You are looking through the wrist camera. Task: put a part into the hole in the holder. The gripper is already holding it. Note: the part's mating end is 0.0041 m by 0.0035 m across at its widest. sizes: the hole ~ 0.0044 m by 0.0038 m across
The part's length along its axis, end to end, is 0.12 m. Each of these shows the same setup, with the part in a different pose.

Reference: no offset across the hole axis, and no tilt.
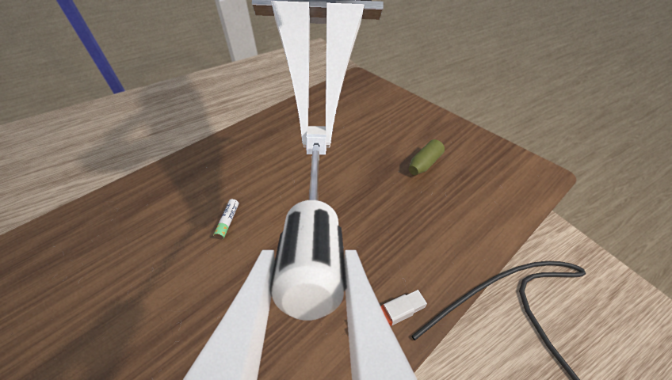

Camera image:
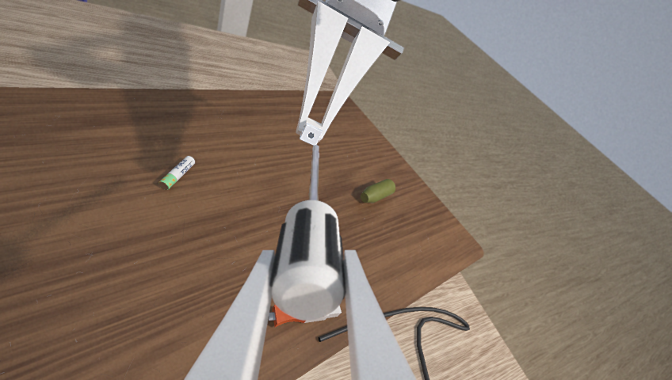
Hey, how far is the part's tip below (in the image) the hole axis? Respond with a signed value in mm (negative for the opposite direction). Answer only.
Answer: 1

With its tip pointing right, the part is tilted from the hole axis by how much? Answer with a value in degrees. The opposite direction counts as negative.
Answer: 2

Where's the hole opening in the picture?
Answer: (310, 135)

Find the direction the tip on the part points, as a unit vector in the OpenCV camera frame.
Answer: [-0.04, -0.46, 0.89]

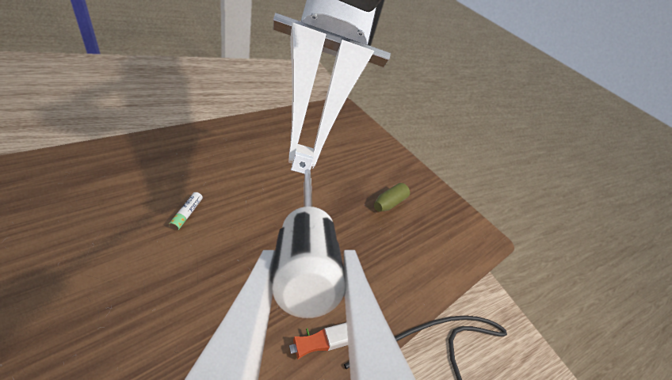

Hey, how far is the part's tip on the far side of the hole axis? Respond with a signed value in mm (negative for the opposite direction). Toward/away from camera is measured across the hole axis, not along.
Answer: 1

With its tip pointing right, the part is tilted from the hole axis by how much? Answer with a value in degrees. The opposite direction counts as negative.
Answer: -1

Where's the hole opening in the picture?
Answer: (302, 164)

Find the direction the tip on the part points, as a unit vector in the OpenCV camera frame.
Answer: [-0.09, -0.32, 0.94]

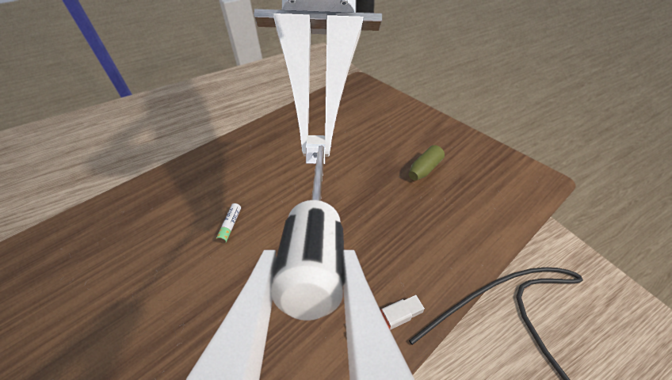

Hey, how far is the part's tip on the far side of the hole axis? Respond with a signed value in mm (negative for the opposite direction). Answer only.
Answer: -7

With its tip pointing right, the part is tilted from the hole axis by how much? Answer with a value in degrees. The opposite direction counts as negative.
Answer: 1

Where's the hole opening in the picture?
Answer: (315, 155)

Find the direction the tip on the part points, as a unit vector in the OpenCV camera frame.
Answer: [-0.01, -0.45, 0.89]

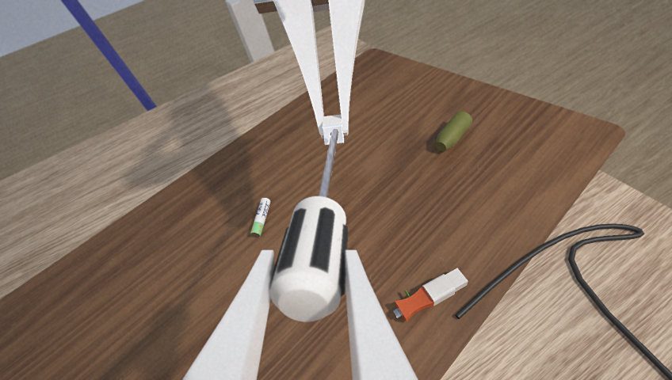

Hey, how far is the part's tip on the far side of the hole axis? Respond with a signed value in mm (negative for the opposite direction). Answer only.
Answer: -4

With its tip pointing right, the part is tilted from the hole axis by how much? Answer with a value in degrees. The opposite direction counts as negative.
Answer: 4

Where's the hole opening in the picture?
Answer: (333, 135)

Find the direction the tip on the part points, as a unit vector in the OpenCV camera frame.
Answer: [0.07, -0.54, 0.84]

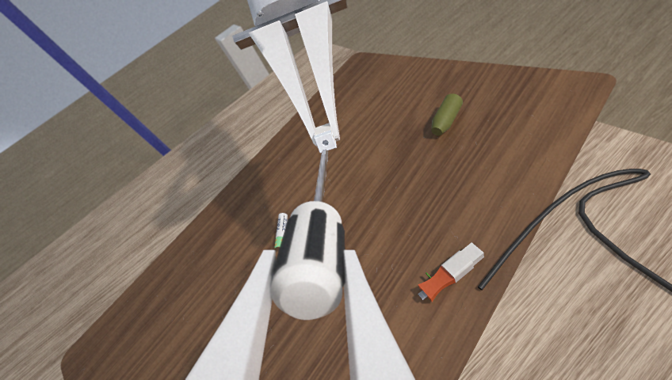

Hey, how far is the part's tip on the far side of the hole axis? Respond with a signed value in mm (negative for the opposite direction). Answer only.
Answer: -2

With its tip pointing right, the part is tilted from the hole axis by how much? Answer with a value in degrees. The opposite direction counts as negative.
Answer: 3

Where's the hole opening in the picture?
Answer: (325, 143)

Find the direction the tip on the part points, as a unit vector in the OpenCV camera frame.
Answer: [0.01, -0.43, 0.90]

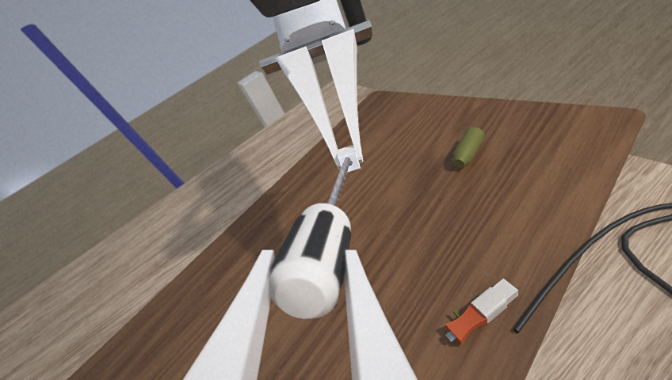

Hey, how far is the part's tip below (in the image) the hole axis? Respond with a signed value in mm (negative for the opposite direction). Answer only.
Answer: -5

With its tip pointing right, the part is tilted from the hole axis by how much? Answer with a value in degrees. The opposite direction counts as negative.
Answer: 8

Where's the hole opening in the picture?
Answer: (349, 163)

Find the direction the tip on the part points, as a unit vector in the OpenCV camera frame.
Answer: [0.14, -0.39, 0.91]

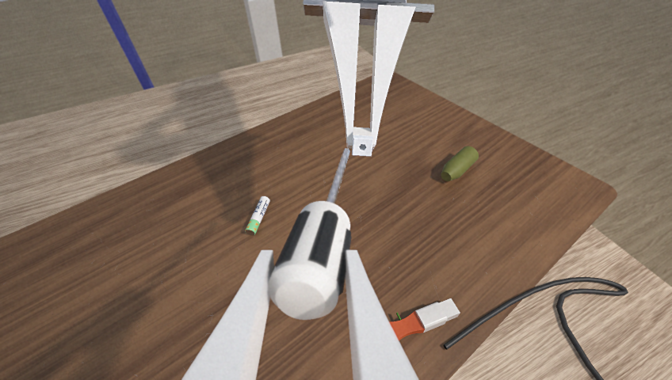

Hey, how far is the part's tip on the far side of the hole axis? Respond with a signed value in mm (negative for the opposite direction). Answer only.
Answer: 0

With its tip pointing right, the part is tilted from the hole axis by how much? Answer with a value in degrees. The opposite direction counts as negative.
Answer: 6

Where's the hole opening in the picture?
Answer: (362, 147)

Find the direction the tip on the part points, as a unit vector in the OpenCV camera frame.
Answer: [0.13, -0.44, 0.89]
